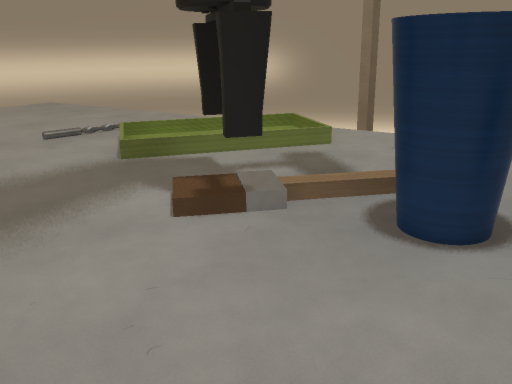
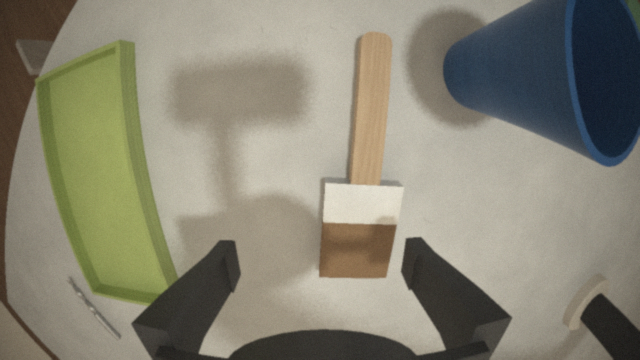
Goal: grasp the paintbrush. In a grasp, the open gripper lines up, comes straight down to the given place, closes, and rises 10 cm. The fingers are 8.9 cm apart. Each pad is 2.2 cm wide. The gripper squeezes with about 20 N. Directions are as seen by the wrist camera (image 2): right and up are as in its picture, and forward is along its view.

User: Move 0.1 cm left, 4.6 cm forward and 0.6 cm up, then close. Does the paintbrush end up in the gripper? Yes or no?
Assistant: No

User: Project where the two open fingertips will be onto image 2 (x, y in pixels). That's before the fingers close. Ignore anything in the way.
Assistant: [254, 231] and [382, 230]

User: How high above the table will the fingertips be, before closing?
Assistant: 0.3 cm
